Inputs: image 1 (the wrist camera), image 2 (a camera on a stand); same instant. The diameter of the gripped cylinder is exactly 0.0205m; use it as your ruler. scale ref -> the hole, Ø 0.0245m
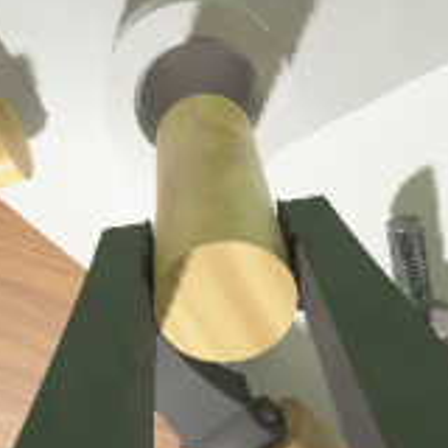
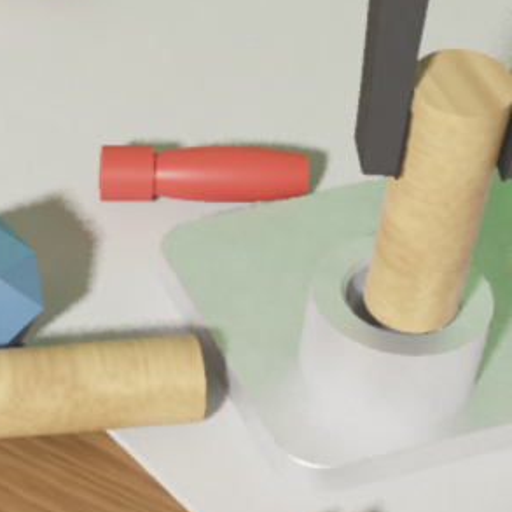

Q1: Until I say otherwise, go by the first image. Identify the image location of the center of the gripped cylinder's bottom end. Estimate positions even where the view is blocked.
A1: (205, 142)
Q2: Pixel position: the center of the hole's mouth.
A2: (198, 102)
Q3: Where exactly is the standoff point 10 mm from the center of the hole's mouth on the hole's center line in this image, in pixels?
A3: (200, 115)
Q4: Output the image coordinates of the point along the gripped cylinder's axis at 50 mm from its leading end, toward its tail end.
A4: (220, 262)
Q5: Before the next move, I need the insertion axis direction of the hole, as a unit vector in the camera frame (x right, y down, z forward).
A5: [-0.04, -0.48, 0.88]
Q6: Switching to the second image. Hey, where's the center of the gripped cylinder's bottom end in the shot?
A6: (410, 298)
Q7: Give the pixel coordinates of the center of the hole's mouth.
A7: (401, 293)
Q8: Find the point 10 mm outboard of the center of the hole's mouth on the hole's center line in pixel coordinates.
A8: (408, 259)
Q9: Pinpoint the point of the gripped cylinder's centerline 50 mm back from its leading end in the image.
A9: (451, 128)
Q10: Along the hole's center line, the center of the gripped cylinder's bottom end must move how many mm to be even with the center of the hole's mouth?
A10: 5.0 mm
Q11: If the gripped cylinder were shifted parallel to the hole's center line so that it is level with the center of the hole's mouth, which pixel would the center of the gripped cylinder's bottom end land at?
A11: (406, 314)
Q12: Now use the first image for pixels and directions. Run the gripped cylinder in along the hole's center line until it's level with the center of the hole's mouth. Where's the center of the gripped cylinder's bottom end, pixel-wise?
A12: (204, 135)
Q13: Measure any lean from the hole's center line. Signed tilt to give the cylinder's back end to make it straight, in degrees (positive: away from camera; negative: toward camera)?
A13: -4.3°
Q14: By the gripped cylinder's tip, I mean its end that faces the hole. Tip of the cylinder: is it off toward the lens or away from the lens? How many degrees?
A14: Toward the lens, 4.3°
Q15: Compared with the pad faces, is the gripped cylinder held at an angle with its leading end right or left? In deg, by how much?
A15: Right, 0.6°
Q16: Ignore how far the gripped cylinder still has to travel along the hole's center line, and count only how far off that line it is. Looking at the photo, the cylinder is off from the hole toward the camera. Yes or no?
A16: No
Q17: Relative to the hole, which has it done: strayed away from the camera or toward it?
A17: away
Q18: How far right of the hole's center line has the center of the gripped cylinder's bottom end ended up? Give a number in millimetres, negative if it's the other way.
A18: 0.2
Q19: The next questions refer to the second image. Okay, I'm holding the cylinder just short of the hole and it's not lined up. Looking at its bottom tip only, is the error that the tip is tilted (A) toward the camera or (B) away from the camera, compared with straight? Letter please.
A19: B
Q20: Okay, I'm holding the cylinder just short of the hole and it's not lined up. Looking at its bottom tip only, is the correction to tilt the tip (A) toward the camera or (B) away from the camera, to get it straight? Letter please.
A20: A
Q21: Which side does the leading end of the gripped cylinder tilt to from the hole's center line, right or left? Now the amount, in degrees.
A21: Left, 0.8°
